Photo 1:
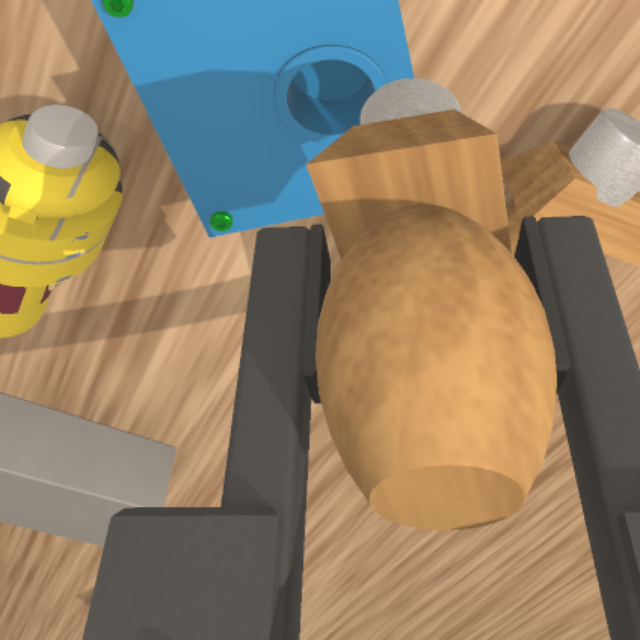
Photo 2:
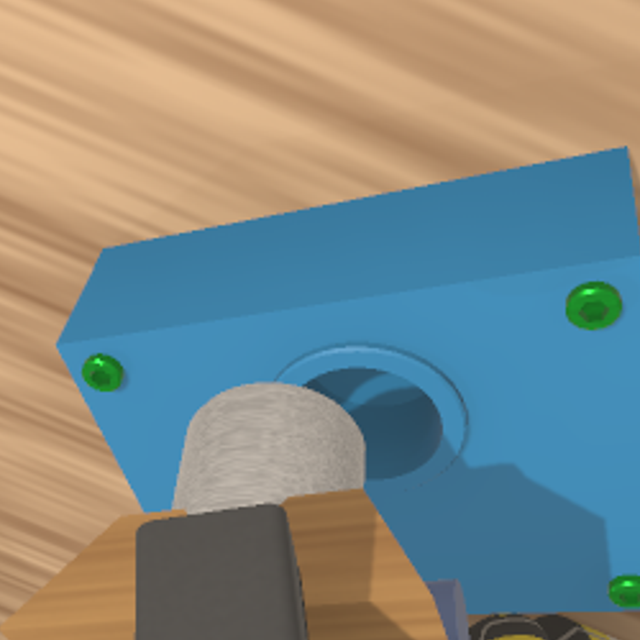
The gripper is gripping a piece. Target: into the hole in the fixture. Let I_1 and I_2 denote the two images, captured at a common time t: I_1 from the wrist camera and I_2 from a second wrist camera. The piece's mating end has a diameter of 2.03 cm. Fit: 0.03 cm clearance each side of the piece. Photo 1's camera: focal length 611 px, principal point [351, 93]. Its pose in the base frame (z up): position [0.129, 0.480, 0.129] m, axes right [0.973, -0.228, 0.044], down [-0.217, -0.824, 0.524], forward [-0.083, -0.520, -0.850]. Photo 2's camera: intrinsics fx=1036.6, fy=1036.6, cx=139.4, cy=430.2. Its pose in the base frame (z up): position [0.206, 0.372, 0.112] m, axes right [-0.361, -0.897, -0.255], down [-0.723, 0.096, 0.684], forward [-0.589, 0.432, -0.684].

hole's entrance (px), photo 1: [331, 98]
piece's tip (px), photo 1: [410, 117]
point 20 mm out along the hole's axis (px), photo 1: [332, 150]
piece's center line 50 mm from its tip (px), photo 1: [432, 349]
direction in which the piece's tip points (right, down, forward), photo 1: [0.02, -0.59, 0.81]
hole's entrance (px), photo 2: [363, 426]
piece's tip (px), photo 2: [275, 442]
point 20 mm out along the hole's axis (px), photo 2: [345, 537]
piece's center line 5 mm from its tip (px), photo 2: [271, 475]
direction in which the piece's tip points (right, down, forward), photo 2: [0.17, -0.73, 0.66]
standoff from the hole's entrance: 20.2 mm
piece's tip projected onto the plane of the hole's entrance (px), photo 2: [301, 332]
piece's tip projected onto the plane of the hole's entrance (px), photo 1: [399, 68]

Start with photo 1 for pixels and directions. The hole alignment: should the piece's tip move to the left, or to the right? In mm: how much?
left, 16.4 mm

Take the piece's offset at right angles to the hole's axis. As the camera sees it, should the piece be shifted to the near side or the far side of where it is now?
the far side

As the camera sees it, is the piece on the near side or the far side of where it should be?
the near side

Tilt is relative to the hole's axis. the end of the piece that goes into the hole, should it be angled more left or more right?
left

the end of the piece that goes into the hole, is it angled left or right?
right

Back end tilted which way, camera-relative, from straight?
Away from the camera.

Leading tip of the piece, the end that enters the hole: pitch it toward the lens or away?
Away

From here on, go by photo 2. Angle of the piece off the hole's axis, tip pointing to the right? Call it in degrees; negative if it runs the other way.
-4.8

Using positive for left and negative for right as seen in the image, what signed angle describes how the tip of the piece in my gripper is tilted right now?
4.8°
